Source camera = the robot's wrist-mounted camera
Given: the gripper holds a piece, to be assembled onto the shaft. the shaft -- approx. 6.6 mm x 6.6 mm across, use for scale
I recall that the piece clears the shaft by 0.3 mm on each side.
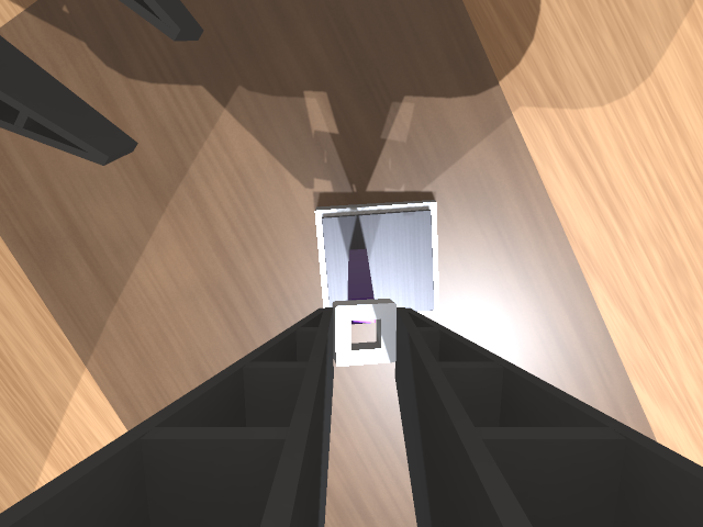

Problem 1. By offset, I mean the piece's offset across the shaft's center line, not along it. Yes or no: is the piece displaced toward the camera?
No

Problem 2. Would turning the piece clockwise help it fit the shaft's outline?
No.

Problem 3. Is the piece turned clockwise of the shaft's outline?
Yes.

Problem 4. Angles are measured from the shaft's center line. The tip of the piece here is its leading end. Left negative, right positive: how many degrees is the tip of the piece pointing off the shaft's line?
-11°
